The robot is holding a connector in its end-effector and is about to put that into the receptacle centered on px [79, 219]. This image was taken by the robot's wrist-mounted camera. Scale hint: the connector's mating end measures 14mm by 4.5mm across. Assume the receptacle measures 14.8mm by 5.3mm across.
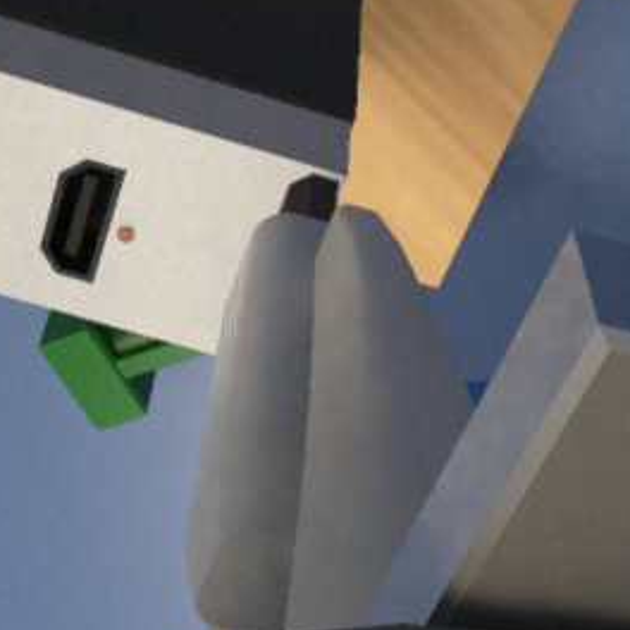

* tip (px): [295, 227]
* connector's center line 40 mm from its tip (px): [260, 522]
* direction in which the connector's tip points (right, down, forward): [0.09, -0.57, 0.82]
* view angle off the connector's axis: 35°
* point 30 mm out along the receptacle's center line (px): [20, 400]
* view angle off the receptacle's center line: 36°
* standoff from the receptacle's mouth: 11.4 mm
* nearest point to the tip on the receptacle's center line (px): [59, 281]
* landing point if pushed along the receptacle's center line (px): [301, 167]
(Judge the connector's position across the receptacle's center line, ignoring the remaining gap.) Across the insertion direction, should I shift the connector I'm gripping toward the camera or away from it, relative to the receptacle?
I should shift it away from the camera.
